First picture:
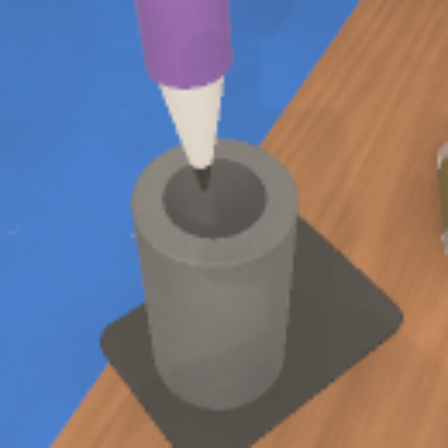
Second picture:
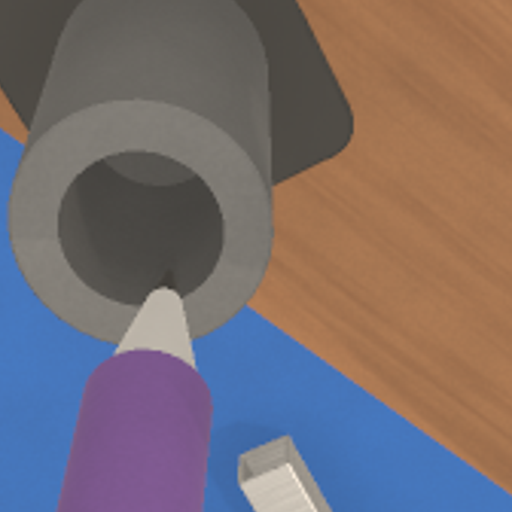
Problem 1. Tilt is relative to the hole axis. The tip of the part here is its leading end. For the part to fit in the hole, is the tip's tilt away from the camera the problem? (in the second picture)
No
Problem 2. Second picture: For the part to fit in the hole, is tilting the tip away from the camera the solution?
Yes
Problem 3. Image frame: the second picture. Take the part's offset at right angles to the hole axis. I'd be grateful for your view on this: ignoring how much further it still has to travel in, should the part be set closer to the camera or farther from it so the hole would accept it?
closer
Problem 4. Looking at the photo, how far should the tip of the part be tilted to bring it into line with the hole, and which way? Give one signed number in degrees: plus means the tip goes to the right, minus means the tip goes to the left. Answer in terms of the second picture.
-2°
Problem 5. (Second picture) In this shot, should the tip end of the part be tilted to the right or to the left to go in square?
It should be tilted to the left.
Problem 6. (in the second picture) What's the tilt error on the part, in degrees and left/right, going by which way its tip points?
2° right
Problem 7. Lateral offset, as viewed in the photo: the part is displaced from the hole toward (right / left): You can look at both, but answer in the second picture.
Right
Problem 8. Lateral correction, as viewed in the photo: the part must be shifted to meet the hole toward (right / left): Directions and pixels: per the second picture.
Left
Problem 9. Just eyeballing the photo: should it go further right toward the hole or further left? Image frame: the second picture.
It should go further left.
